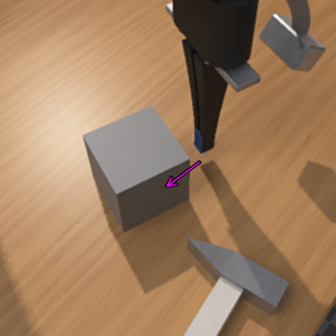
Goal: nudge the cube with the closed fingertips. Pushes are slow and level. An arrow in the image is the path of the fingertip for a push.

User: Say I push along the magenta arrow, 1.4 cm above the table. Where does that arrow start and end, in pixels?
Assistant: From (199, 162) to (167, 186)

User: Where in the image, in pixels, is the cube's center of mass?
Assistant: (138, 168)

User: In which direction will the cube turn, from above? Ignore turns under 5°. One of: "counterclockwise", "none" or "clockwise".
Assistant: clockwise
